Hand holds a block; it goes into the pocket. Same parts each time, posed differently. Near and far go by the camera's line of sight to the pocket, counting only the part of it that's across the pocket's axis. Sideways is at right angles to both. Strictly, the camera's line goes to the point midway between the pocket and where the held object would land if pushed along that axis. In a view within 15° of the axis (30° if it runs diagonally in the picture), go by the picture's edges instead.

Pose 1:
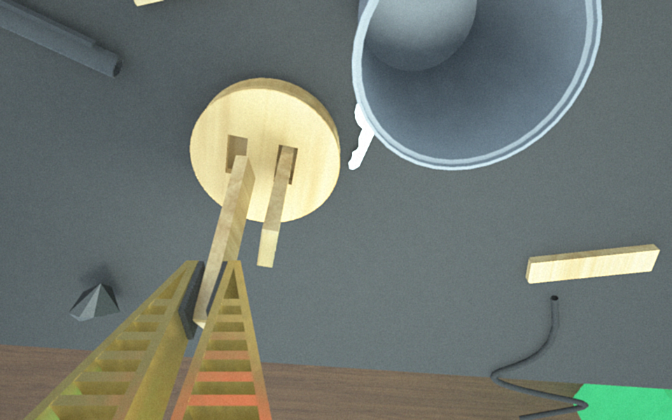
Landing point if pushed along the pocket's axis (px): (249, 159)
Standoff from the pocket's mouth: 6.8 mm

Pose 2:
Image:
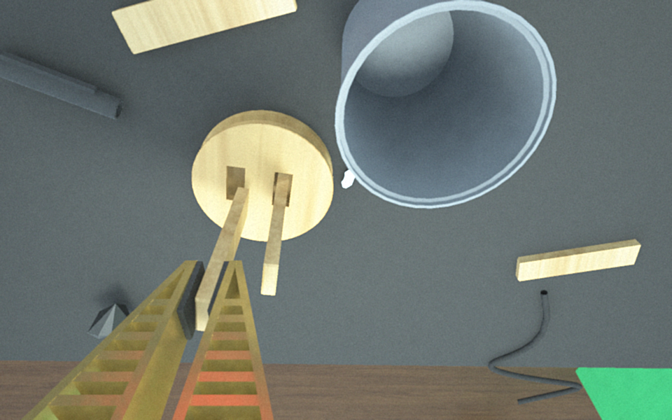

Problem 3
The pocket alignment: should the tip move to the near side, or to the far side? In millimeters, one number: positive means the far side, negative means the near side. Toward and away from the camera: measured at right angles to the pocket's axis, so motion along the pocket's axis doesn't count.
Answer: -5.6
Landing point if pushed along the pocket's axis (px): (244, 195)
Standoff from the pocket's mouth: 4.8 mm

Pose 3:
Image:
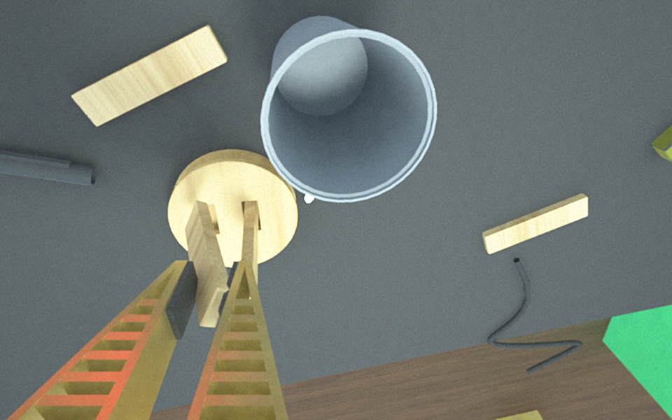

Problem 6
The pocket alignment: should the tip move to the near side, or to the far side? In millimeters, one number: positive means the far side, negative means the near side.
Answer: 13.4
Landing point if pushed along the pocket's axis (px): (200, 197)
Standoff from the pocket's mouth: 17.9 mm

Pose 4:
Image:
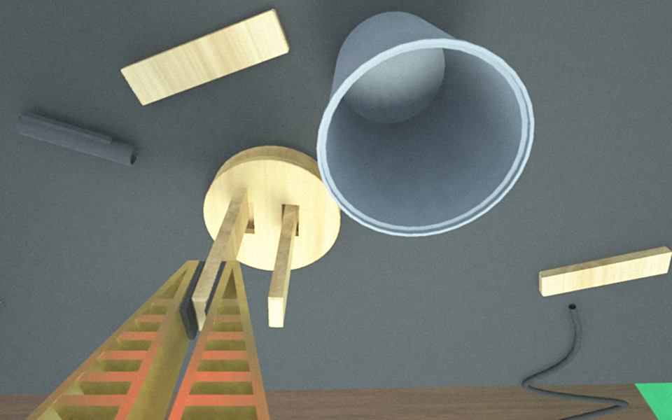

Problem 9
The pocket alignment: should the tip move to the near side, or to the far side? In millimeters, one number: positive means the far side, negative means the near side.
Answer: 10.5
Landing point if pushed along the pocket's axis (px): (243, 200)
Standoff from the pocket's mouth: 0.8 mm

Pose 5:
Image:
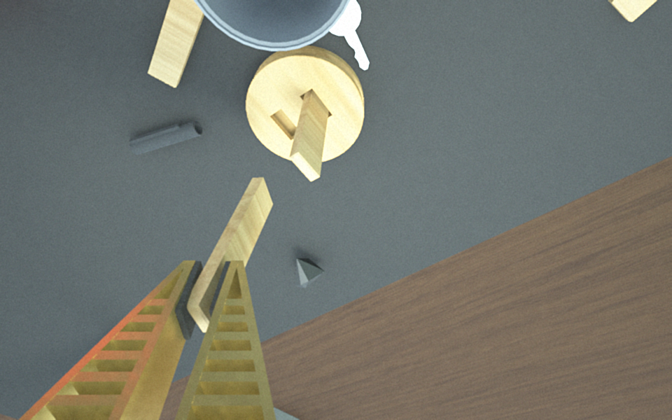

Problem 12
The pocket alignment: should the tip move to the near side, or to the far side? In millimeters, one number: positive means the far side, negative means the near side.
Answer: 1.1
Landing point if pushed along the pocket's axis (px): (283, 122)
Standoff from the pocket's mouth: 68.3 mm

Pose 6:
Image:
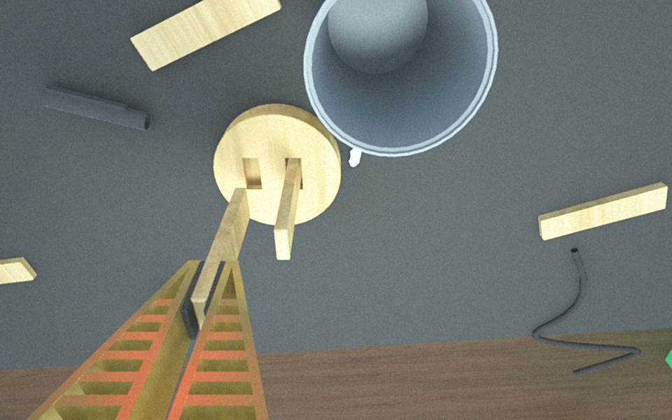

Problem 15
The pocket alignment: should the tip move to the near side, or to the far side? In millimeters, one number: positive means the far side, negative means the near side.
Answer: 0.0
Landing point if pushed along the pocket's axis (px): (252, 174)
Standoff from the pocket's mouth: 28.5 mm

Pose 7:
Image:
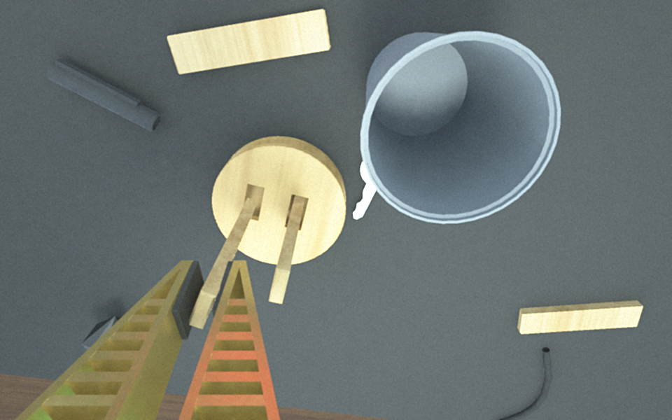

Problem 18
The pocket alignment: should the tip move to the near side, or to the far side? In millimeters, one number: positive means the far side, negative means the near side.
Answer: -2.3
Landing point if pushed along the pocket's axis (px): (250, 205)
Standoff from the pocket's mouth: 7.9 mm

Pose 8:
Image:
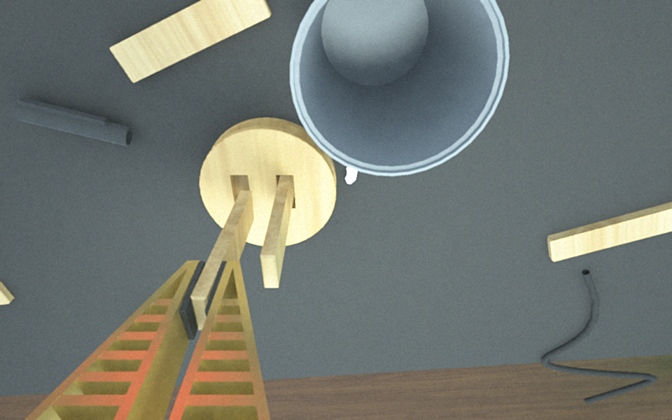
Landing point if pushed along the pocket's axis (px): (251, 195)
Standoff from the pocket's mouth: 9.2 mm
